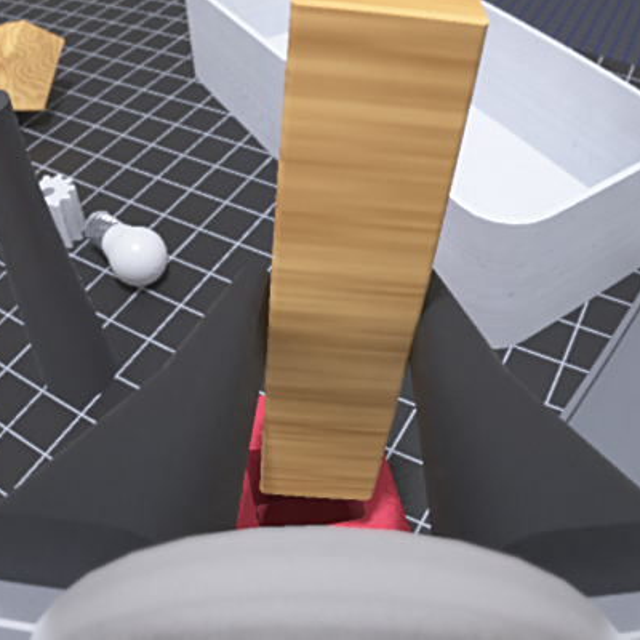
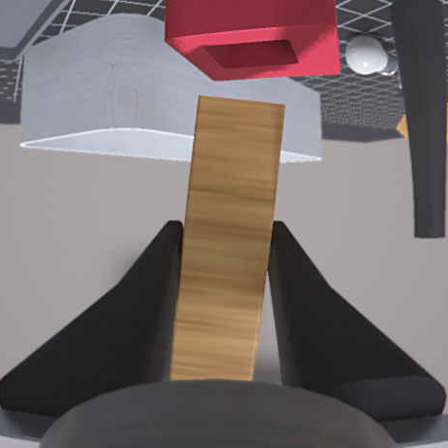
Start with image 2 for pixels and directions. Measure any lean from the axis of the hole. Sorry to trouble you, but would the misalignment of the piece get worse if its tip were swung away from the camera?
No
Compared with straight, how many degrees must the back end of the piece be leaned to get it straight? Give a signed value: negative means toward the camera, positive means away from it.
-2°
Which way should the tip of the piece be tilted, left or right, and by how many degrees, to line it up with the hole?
Left, 7 degrees
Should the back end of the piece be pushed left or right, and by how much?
Right, 7°
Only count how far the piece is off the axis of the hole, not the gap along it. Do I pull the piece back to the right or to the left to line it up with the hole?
right
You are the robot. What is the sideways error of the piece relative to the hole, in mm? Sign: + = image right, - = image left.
-4.1 mm
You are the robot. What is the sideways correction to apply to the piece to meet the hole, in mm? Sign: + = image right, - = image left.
+4.1 mm
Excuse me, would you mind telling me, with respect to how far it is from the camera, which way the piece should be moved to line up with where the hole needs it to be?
Farther from the camera
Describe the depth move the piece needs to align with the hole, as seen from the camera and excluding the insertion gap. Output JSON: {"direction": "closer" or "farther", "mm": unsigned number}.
{"direction": "farther", "mm": 0.7}
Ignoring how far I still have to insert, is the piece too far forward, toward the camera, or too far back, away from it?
It's too far forward.
